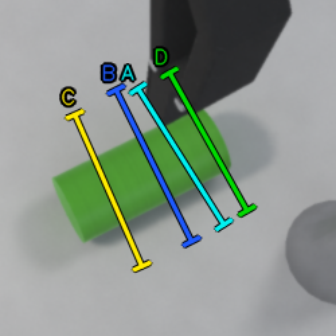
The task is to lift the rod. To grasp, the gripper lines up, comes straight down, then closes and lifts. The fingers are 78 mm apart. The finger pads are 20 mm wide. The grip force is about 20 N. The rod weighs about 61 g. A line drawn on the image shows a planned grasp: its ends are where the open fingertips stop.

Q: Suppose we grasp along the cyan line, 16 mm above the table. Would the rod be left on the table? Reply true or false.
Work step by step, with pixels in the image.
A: Open fingertips: [138, 88] and [223, 224]
Way in: clear.
The fingers overlap it by 17 mm from their tips.
Width at the pads: 34 mm
Once gripped, the pads press on it about 5° from head-on.
Weight: about 61 g
Center of mass: [141, 173], 21 mm horizontally from the middle of where it's gripped
The pads can hold that.
Answer: false
